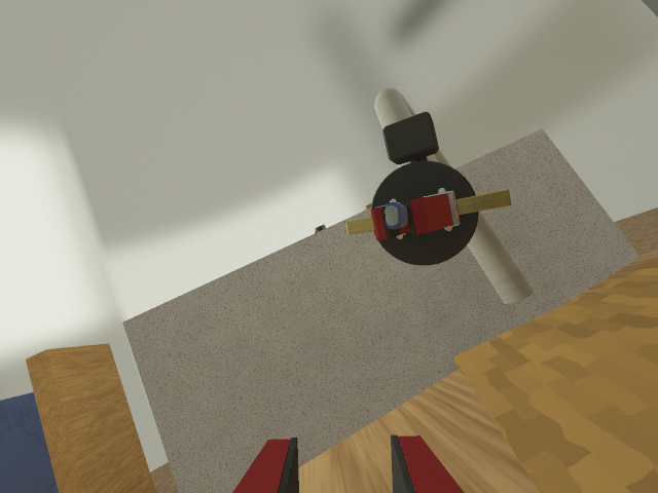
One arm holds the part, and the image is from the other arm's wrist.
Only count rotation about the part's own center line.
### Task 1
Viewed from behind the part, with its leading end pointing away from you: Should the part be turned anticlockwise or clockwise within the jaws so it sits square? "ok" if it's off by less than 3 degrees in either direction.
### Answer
Clockwise
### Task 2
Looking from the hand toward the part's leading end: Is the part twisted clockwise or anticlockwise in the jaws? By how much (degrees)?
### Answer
Anticlockwise, 5 degrees
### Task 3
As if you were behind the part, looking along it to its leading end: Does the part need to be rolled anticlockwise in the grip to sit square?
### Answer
No
